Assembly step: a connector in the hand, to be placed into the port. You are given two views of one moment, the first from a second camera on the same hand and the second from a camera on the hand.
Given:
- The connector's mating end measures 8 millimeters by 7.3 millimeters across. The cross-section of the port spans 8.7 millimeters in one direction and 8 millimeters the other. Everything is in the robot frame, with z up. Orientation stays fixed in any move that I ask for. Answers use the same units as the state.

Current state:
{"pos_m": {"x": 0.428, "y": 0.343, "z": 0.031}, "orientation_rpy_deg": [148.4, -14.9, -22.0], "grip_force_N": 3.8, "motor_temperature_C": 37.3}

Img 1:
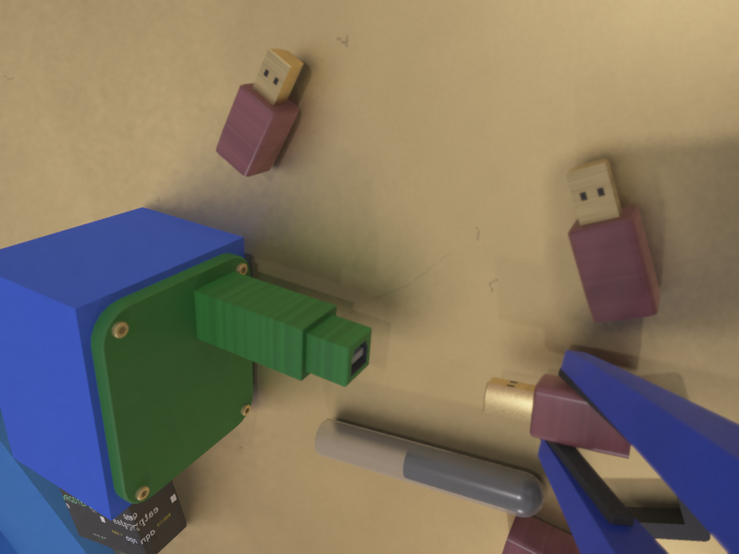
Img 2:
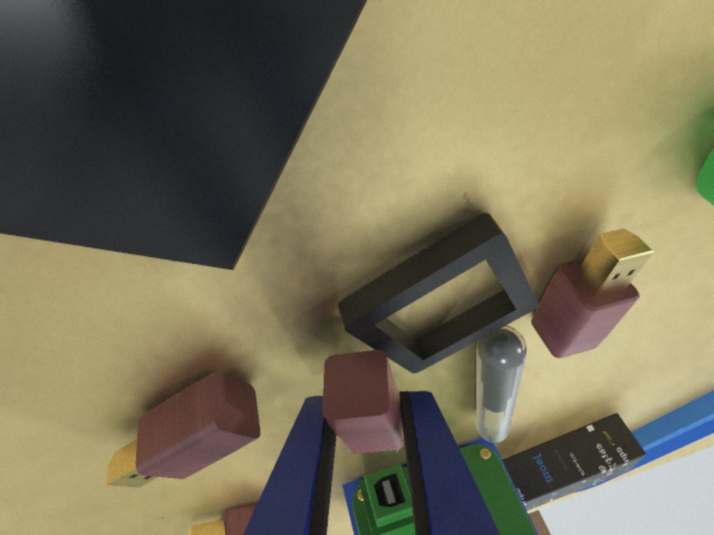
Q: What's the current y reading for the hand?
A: 0.343 m
